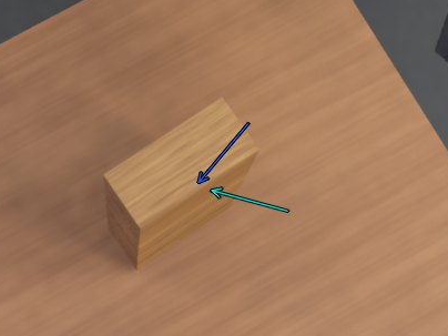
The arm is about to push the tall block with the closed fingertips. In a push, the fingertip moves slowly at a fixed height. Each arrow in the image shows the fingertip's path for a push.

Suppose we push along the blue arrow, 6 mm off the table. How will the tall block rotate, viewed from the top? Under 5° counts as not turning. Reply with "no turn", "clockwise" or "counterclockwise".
no turn
